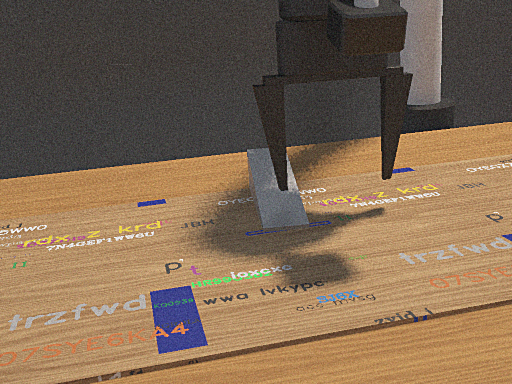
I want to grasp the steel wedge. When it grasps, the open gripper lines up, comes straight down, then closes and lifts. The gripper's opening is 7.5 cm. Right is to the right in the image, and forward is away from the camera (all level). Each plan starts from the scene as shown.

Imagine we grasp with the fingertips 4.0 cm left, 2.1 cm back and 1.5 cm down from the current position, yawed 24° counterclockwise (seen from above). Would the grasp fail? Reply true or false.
true

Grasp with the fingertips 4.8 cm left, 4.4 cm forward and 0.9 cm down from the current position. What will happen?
It's held firmly, and lifts cleanly.

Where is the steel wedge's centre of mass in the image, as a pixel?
(272, 186)

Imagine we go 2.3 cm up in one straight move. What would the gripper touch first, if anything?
Nothing

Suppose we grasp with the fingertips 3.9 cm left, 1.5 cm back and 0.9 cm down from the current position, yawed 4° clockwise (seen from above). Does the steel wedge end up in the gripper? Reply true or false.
false

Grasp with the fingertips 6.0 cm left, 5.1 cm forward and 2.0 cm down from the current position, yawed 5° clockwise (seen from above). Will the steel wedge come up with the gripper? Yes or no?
Yes

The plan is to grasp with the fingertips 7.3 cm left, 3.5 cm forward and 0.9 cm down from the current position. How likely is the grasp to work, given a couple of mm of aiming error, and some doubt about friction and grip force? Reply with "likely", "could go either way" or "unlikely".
unlikely

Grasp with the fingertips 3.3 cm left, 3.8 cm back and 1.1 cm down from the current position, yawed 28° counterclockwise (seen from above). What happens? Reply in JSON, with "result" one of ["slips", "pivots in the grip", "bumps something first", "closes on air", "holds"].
{"result": "closes on air"}

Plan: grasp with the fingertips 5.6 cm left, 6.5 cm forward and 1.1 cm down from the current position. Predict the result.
It's held firmly, and lifts cleanly.

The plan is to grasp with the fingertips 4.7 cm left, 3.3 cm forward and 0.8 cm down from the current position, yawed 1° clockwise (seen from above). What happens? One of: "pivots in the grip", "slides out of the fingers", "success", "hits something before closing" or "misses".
success

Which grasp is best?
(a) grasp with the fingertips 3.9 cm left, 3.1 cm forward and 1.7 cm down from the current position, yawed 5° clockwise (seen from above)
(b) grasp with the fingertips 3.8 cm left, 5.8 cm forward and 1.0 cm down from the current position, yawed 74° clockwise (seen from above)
(a)

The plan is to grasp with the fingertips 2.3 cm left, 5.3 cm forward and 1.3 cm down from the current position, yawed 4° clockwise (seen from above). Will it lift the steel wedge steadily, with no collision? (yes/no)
no

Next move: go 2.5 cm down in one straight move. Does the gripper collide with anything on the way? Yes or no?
Yes
